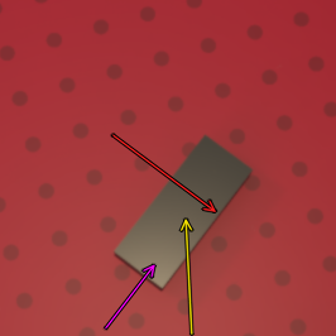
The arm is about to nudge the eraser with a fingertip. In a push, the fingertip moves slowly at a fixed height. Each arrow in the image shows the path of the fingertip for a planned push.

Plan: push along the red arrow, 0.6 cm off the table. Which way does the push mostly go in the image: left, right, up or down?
right

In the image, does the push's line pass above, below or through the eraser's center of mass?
Above it

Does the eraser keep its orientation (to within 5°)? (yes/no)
no
